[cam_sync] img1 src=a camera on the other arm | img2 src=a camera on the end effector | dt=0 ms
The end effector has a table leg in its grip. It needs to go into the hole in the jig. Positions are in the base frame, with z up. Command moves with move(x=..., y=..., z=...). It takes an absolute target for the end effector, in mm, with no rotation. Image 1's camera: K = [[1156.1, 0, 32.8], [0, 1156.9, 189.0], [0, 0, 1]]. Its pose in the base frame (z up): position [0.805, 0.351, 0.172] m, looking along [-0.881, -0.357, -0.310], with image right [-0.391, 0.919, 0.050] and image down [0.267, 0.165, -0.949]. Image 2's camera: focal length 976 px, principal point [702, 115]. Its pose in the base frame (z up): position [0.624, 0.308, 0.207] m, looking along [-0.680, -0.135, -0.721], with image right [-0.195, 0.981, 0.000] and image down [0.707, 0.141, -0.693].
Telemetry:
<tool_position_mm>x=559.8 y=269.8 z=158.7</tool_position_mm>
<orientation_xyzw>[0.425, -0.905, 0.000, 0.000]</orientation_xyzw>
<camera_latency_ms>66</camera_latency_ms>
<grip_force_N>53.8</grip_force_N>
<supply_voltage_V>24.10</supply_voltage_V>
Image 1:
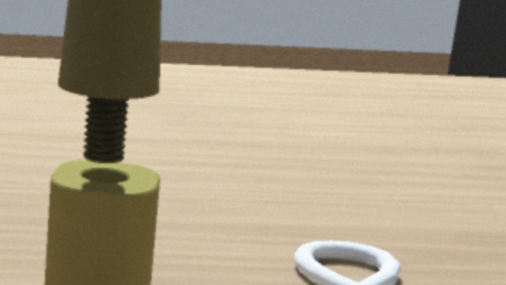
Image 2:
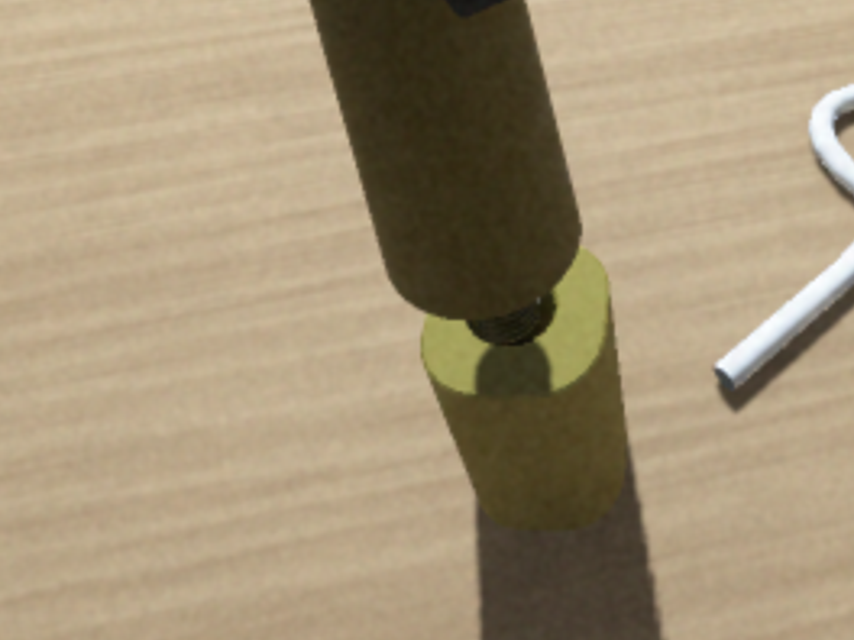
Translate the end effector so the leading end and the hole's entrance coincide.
move(x=555.6, y=269.1, z=153.3)
